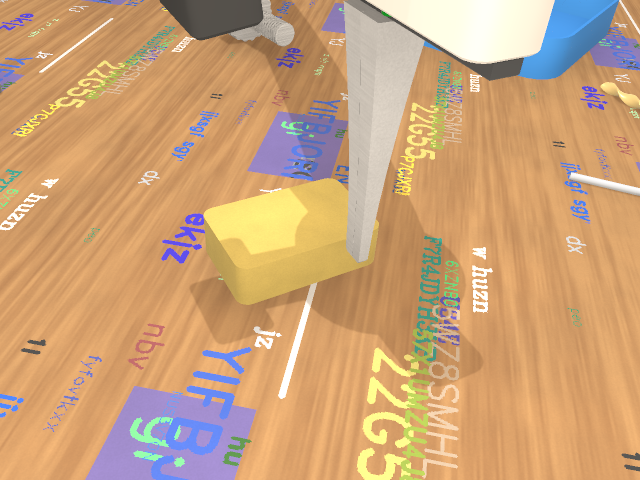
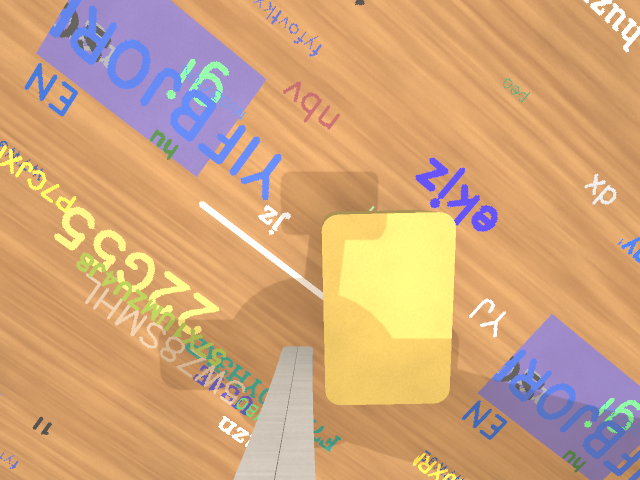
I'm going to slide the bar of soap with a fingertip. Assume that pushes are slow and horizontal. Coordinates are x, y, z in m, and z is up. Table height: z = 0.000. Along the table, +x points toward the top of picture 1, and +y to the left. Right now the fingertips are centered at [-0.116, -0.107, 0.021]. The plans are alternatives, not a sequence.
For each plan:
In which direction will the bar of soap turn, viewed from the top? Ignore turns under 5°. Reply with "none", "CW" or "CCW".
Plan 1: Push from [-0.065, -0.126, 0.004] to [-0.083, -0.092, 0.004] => none
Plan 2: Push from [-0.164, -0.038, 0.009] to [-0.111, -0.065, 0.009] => none
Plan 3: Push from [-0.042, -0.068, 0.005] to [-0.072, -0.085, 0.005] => CW
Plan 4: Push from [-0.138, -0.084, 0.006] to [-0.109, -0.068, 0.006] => CW
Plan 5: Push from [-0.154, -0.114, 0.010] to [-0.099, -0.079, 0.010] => none
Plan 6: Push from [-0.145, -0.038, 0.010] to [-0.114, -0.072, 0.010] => CCW
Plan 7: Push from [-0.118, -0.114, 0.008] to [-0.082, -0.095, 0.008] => CCW
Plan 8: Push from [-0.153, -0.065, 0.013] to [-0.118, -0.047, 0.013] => CW
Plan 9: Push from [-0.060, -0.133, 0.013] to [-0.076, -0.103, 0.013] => none
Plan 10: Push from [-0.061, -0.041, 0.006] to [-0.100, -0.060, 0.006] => CCW
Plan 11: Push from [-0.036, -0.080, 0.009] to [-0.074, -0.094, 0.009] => CW
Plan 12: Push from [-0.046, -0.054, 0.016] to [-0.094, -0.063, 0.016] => CCW
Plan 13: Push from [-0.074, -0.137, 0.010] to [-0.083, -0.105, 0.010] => none
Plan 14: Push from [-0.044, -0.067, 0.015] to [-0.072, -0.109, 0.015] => CW
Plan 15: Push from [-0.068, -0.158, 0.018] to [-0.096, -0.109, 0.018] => CW
